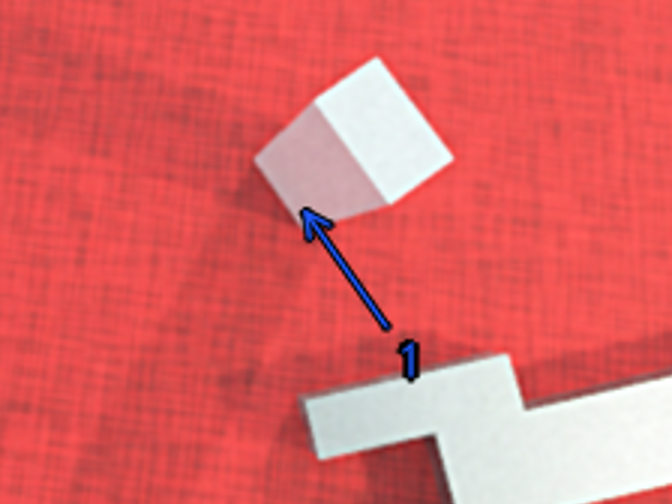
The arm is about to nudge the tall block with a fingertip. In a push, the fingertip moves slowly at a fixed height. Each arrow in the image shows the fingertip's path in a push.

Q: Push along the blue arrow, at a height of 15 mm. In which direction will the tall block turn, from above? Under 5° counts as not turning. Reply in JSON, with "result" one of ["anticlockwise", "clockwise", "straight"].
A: {"result": "clockwise"}
